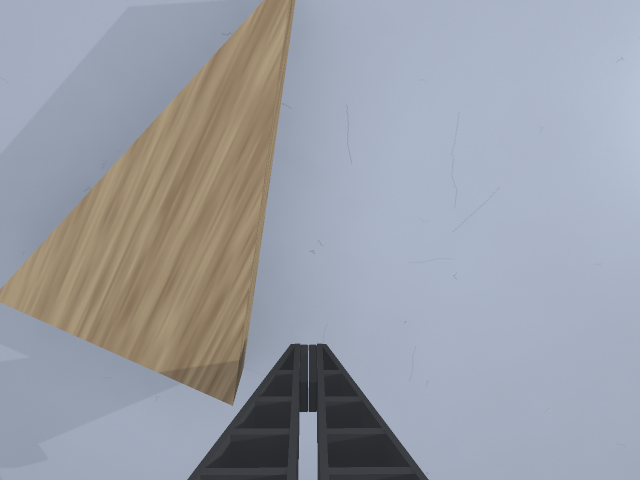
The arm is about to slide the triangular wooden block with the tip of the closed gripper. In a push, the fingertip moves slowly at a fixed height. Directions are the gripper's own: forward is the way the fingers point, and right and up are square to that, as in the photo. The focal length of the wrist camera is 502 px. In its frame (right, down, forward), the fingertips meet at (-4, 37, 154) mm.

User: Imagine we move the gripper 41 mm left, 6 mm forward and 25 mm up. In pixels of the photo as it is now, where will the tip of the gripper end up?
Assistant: (169, 279)

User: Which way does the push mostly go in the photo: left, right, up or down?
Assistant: left

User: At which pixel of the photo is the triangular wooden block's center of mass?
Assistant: (180, 229)

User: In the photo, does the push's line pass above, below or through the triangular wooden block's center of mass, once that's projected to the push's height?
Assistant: Below it

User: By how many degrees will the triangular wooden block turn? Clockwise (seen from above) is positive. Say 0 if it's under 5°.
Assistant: 25
